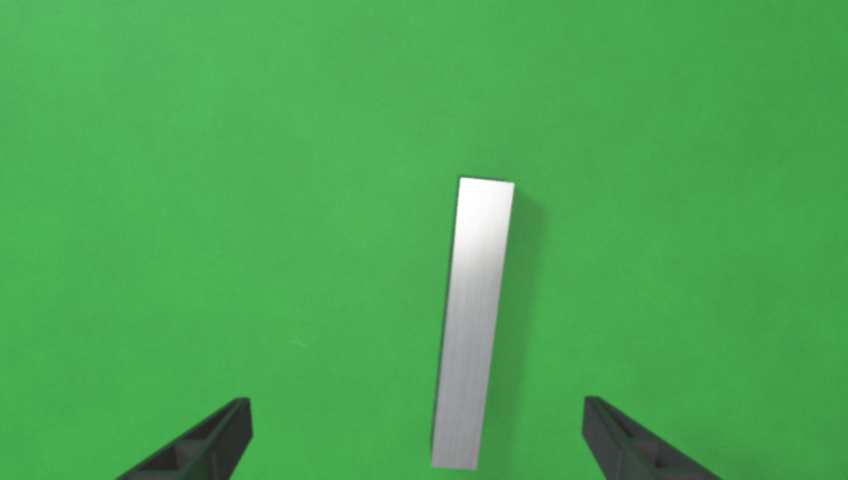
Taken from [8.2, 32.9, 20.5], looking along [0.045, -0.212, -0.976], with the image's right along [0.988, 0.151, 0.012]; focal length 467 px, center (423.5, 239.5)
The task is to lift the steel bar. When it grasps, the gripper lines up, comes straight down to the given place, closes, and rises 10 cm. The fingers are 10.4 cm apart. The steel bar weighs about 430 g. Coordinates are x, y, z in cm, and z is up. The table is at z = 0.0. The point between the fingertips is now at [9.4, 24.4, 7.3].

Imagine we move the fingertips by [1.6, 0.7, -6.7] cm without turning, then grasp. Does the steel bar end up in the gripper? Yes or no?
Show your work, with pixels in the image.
Open fingertips: [340, 320] and [570, 320]
Their height above the table: 0.7 cm
Way in: clear.
The fingers overlap it by 1.4 cm from their tips.
Width at the pads: 2.1 cm
Once gripped, the pads press on it head-on.
Weight: about 430 g
Center of mass: [467, 325], 0.1 cm horizontally from the middle of where it's gripped
The pads can hold that.
Answer: Yes

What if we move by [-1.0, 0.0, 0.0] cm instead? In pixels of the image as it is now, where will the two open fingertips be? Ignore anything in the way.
[219, 412] and [550, 410]

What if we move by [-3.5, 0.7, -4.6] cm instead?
[205, 323] and [463, 323]

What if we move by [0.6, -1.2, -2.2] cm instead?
[287, 411] and [570, 410]
